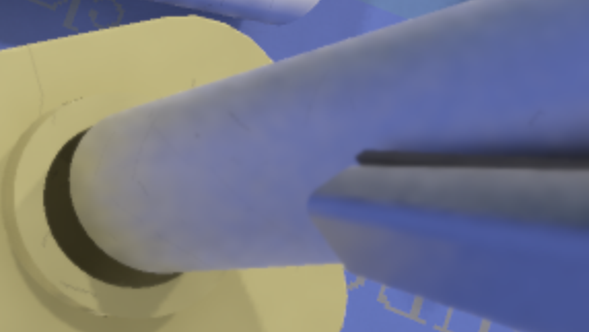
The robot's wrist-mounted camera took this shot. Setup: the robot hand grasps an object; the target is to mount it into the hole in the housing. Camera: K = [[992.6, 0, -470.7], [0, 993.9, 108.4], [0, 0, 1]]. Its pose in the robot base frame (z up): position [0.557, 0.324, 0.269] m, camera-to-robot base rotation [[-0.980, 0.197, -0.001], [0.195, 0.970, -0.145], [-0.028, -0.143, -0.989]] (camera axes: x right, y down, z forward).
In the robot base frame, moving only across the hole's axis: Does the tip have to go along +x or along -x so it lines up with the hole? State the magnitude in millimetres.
+x, 2 mm
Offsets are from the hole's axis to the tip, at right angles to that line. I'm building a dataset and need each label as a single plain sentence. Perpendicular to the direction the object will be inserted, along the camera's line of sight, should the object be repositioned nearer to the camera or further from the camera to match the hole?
It should be repositioned nearer to the camera.
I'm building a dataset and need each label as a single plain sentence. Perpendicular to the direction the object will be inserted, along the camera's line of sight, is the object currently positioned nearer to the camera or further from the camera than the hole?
It is positioned further from the camera.
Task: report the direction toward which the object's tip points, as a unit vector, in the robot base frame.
[0.07, 0.04, -1.00]
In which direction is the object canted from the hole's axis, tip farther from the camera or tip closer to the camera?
closer
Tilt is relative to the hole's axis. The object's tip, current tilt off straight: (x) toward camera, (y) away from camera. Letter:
x
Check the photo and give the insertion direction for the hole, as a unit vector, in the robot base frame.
[0.00, 0.00, -1.00]
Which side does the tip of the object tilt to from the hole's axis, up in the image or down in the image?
down
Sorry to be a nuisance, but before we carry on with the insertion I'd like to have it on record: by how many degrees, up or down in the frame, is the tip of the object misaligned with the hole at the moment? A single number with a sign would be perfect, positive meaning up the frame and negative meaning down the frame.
-3°
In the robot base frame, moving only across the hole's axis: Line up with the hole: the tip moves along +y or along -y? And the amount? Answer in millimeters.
+y, 1 mm
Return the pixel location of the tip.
(150, 189)
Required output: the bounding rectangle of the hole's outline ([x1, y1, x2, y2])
[44, 121, 213, 288]
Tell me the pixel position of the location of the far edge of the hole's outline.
(211, 195)
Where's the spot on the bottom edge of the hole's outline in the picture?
(143, 287)
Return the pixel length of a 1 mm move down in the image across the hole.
8.4
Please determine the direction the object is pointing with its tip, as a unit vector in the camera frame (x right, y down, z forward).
[-0.03, 0.20, 0.98]
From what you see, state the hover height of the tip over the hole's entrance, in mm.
2 mm
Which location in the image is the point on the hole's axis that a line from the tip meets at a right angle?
(137, 202)
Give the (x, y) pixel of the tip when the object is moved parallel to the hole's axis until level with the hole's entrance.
(140, 190)
